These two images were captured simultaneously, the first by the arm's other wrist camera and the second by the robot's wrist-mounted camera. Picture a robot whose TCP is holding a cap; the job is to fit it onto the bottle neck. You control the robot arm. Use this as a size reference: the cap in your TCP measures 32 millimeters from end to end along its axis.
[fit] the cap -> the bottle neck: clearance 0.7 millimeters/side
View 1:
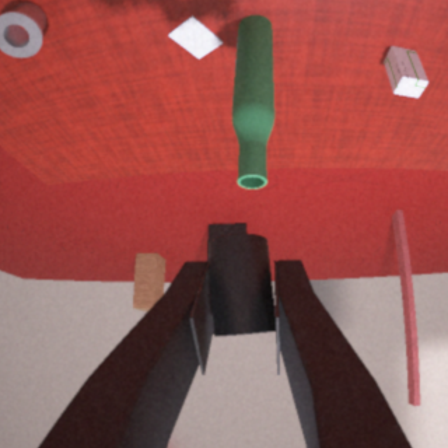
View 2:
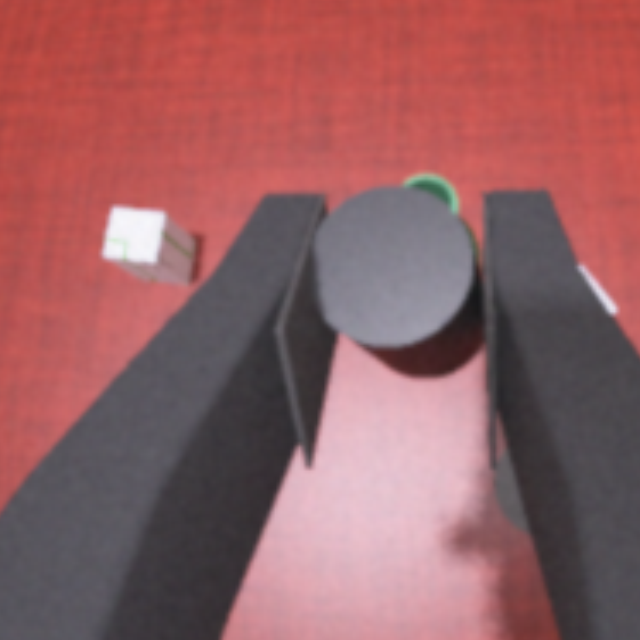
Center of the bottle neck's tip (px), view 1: (252, 182)
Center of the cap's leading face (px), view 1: (238, 242)
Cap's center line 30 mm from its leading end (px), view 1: (245, 329)
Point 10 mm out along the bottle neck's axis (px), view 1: (252, 201)
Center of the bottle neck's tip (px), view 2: (425, 204)
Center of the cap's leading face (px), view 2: (426, 316)
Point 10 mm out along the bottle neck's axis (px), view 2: (422, 188)
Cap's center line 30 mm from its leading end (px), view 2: (391, 267)
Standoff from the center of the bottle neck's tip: 41.1 mm
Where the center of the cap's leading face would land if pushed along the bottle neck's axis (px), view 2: (440, 353)
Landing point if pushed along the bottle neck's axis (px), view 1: (240, 144)
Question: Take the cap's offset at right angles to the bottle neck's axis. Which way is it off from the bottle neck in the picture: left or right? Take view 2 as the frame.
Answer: Right
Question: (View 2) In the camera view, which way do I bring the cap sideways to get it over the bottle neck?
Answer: To the left
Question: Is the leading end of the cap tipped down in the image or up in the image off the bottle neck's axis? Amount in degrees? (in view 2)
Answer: Down, 1°
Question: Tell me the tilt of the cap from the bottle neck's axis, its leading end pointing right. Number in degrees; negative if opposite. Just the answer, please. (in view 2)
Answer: 5
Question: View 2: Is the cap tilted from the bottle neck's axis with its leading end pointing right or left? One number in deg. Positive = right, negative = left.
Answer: 5
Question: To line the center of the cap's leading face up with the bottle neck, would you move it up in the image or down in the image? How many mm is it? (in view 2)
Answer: Up, 33.3 mm
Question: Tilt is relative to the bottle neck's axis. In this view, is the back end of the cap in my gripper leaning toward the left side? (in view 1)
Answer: No
